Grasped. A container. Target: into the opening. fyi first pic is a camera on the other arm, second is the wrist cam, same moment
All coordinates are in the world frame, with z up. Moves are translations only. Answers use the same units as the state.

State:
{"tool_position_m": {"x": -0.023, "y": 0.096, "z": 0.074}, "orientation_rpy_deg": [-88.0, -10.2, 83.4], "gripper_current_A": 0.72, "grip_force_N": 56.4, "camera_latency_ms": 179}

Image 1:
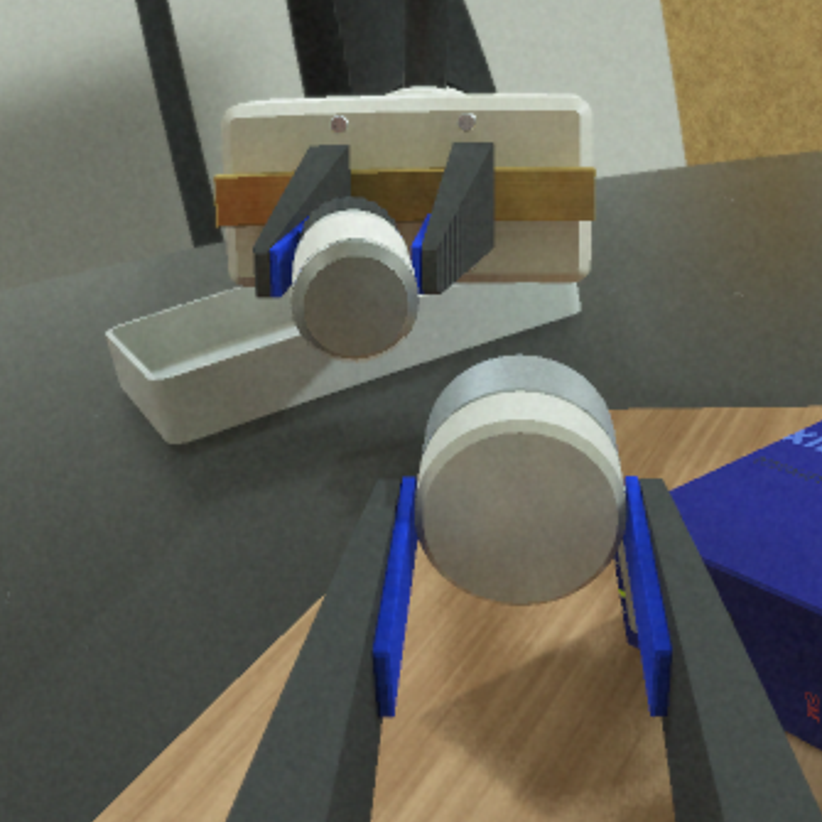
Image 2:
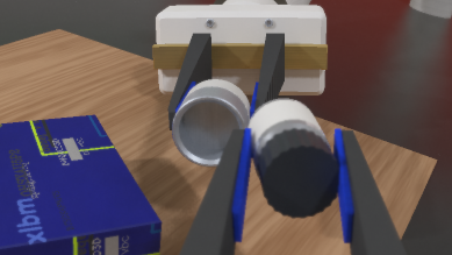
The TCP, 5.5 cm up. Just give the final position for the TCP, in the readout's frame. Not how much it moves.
{"x": -0.023, "y": 0.096, "z": 0.129}
